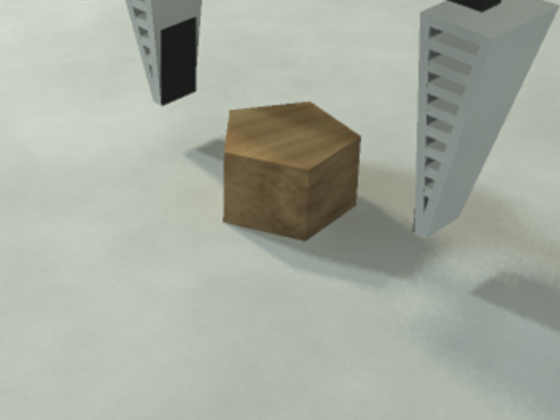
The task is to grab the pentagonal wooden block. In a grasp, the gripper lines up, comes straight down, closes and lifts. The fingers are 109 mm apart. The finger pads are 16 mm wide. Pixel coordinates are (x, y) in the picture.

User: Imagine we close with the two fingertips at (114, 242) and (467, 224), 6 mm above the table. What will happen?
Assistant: A finger catches its edge, and pushes it aside.
